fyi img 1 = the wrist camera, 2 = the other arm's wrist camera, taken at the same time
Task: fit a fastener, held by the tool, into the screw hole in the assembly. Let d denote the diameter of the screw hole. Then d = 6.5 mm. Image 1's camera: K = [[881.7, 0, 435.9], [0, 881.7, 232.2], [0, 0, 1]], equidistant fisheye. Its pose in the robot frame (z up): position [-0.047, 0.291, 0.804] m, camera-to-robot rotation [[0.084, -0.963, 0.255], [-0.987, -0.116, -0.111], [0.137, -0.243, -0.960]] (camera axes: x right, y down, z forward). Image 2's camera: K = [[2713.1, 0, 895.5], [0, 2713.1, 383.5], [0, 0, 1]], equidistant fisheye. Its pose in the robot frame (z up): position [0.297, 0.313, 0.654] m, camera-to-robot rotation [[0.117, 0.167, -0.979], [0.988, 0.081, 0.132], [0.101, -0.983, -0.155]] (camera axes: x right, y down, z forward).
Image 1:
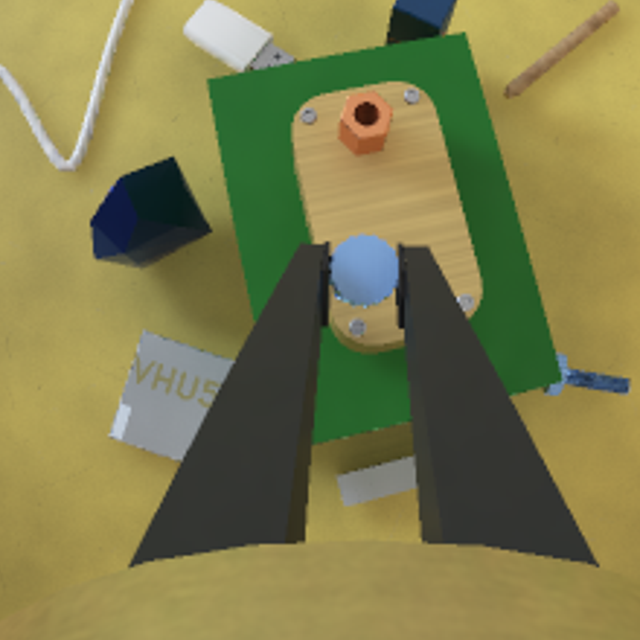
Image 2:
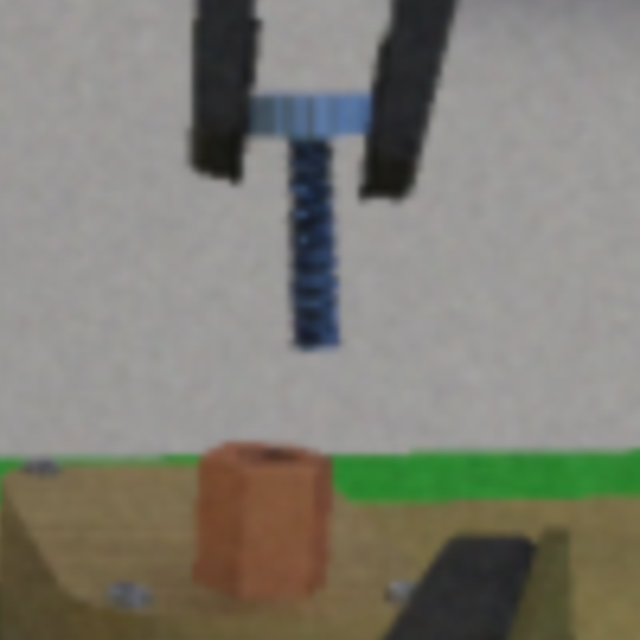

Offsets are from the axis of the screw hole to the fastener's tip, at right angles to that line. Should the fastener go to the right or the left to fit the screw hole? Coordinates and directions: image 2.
It should go to the left.

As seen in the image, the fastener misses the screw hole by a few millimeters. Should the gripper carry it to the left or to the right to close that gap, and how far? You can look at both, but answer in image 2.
To the left, 4.4 mm

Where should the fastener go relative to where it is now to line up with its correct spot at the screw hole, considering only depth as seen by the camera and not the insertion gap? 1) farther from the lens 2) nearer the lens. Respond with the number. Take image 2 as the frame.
2

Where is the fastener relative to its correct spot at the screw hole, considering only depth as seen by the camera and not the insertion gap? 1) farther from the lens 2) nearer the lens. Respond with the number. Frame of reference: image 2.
1

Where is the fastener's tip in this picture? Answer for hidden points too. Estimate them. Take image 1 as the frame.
(345,289)

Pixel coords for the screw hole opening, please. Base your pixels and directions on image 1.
(366,114)

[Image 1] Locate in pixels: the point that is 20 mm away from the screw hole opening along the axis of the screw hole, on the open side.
(372,81)

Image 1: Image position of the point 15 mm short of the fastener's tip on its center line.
(355,279)

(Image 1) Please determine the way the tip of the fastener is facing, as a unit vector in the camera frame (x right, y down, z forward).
[-0.24, 0.21, 0.95]

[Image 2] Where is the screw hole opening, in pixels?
(267,454)

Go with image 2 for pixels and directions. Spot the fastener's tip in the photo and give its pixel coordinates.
(315,347)

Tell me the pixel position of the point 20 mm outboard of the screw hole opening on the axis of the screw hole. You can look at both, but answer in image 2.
(280,251)

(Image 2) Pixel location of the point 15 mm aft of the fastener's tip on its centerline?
(311,216)

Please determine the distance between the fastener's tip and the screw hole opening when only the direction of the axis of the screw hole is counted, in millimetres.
3.6

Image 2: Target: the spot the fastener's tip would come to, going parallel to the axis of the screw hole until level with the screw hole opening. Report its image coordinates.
(313,378)

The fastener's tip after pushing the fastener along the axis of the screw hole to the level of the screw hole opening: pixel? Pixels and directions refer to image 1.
(344,292)

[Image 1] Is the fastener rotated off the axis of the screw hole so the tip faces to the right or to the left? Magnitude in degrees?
6.1 degrees left

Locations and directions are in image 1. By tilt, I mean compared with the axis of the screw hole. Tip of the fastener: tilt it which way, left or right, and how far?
6.1° to the right
